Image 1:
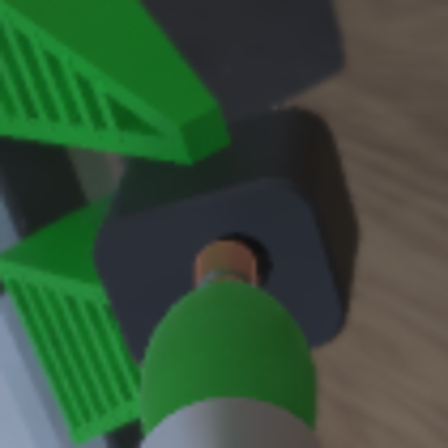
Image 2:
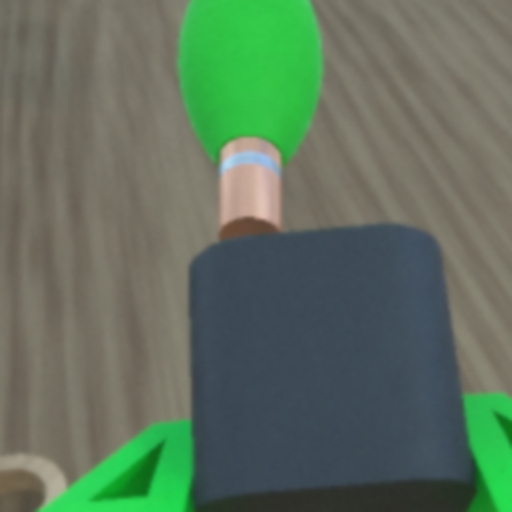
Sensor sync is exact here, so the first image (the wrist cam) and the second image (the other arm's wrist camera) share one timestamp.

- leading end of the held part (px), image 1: [225, 268]
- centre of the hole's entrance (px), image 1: [238, 265]
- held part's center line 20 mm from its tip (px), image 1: [227, 354]
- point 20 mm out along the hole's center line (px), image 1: [217, 346]
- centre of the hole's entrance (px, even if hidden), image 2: [299, 320]
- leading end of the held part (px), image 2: [249, 237]
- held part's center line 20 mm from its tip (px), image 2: [250, 106]
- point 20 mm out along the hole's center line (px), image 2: [286, 158]
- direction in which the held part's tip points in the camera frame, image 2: [0.03, 0.88, -0.48]
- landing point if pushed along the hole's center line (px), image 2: [254, 330]
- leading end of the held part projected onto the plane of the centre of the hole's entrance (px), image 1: [237, 226]

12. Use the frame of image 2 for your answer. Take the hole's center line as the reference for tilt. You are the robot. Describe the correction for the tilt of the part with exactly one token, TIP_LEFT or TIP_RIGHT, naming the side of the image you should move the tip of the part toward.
TIP_RIGHT

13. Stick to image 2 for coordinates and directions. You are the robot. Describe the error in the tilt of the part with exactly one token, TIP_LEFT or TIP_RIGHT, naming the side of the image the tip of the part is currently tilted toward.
TIP_LEFT

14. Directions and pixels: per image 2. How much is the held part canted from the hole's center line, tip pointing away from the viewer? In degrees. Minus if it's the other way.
-7.3

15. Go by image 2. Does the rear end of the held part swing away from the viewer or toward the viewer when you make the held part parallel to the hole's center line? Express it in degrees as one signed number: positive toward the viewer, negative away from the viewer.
+7.3

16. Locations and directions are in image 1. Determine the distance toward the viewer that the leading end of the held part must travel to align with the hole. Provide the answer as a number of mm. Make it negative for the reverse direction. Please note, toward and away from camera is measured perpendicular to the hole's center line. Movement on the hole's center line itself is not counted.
-4.6

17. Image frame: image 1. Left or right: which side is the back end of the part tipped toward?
Right

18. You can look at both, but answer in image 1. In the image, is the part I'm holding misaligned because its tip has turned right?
No
